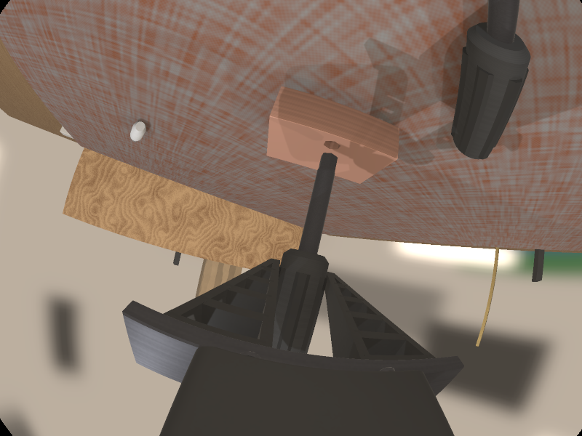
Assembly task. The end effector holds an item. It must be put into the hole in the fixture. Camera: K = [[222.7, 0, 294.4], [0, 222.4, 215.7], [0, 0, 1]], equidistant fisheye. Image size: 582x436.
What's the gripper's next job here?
Turn the item 2 degrees clockwise, as seen from its tail end. Then guide it straight in.
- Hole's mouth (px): (331, 145)
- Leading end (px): (329, 156)
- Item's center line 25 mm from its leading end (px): (320, 197)
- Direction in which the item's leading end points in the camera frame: [0.24, -0.95, 0.18]
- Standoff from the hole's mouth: 7.4 mm
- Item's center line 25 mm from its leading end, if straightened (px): (320, 197)
